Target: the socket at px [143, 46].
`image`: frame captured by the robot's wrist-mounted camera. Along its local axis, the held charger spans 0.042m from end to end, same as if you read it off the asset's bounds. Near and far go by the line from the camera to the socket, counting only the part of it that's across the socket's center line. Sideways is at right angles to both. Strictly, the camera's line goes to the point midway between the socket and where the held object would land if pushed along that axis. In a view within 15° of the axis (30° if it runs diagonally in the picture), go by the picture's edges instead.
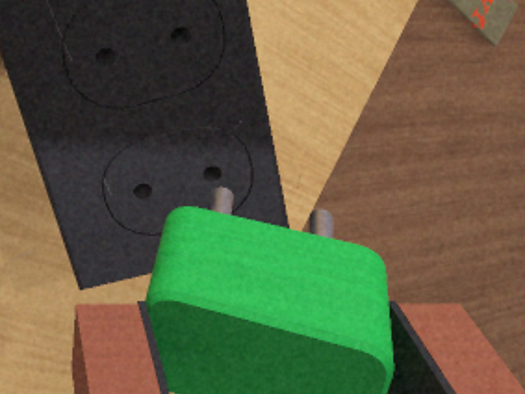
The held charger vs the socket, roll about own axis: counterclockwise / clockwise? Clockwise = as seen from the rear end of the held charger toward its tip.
Clockwise
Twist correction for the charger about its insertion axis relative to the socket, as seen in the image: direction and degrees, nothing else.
counterclockwise 17°
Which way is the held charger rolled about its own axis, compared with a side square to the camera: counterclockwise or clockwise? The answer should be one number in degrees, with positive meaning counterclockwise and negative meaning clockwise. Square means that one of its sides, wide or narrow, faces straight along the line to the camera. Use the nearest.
-5
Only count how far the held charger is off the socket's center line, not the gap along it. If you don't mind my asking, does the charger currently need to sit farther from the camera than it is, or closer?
closer
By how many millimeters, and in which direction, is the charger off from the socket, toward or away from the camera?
19.5 mm away from the camera
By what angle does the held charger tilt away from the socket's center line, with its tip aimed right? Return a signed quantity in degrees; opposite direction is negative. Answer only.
+21
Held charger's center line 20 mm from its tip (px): (264, 275)
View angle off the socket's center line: 28°
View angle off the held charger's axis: 39°
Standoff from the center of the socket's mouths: 47.3 mm
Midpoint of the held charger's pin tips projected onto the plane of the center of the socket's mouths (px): (209, 90)
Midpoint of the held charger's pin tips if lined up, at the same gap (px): (189, 152)
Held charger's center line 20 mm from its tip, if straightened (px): (308, 274)
